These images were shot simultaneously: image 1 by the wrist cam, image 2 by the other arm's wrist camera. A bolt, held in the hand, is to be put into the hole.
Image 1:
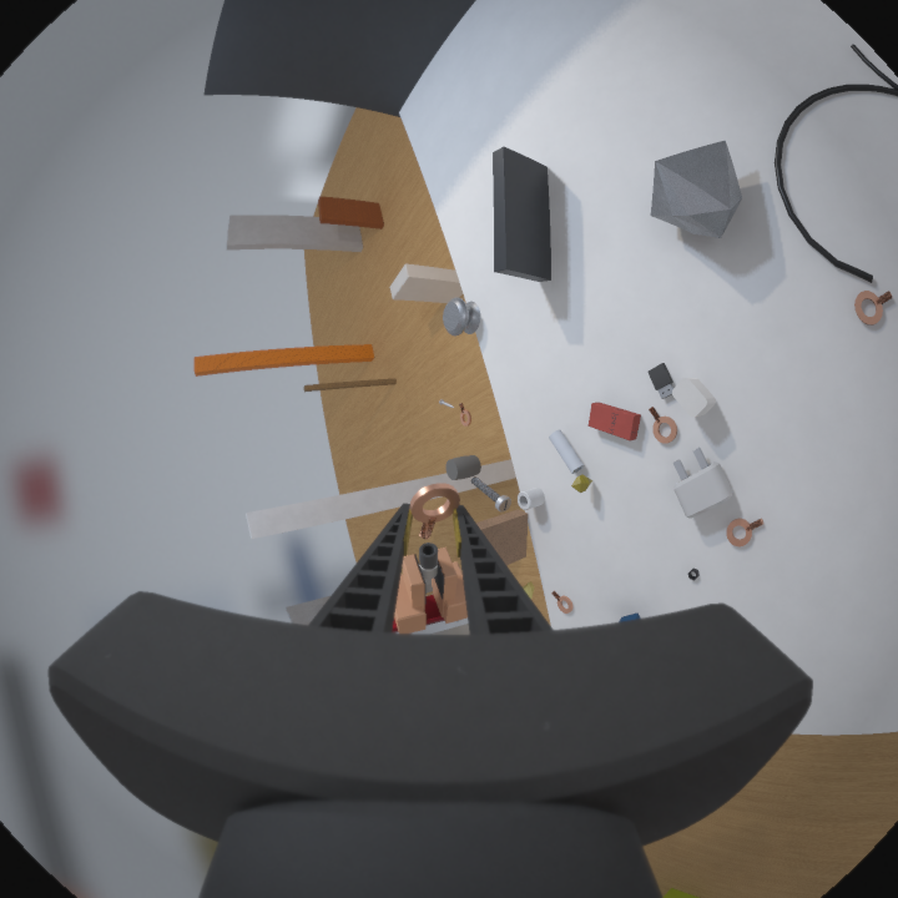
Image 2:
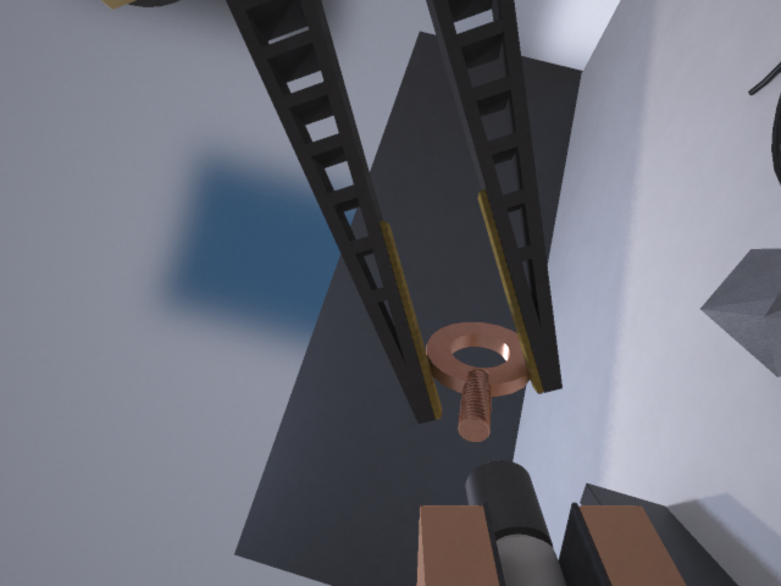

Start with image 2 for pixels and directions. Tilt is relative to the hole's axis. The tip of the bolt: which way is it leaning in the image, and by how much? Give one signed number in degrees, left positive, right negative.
12°
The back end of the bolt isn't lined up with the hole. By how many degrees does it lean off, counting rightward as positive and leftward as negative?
+12°
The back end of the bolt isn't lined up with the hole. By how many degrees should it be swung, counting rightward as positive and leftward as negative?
-12°
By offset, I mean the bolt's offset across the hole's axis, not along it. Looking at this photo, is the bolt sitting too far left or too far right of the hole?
It's sitting too far left.
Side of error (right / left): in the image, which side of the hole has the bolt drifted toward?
Left
